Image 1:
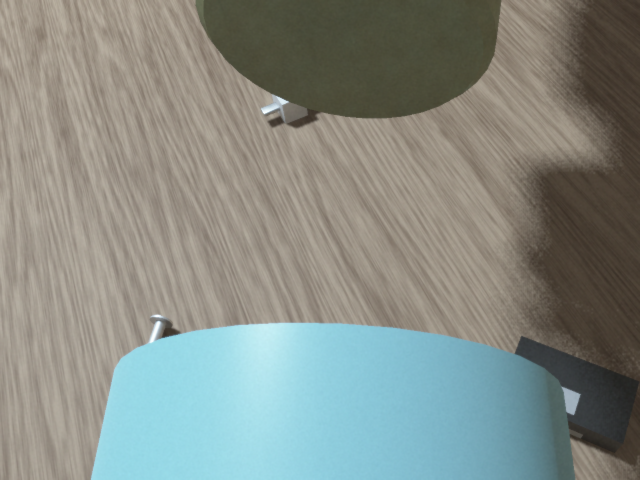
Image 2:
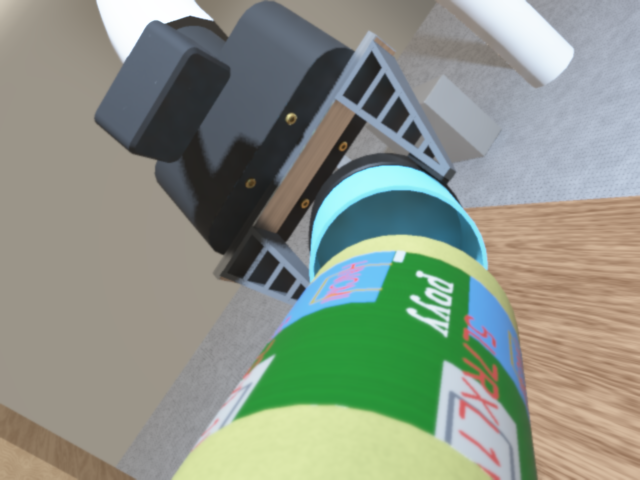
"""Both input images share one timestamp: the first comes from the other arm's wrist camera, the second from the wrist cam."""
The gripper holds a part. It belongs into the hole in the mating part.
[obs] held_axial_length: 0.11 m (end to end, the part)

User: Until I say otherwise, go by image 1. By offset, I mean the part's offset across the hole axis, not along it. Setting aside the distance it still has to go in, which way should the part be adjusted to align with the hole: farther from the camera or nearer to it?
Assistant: Farther
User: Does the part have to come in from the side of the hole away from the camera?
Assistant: No
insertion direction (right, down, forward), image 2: [0.01, -0.29, 0.96]
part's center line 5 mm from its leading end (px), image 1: [345, 24]
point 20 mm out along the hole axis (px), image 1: [340, 278]
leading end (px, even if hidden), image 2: [405, 336]
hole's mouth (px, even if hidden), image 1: [335, 400]
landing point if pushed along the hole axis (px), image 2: [383, 257]
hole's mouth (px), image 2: [398, 272]
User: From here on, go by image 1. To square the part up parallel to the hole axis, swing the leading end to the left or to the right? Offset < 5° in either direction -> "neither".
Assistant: right
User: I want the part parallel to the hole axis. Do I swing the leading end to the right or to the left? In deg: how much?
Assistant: right, 8°
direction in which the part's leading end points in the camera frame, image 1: [-0.19, 0.94, -0.30]
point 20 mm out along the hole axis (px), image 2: [404, 293]
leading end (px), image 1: [340, 46]
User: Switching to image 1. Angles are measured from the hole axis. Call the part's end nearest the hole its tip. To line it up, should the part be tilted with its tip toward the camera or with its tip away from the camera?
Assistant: Tilt it 11° with its tip toward the camera.
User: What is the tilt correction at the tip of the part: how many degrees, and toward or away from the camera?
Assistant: 11° toward the camera
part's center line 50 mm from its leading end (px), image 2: [374, 455]
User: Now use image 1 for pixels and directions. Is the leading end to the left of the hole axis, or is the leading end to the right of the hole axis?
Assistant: left
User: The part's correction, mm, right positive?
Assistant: 1.7 mm
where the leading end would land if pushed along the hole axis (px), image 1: [323, 386]
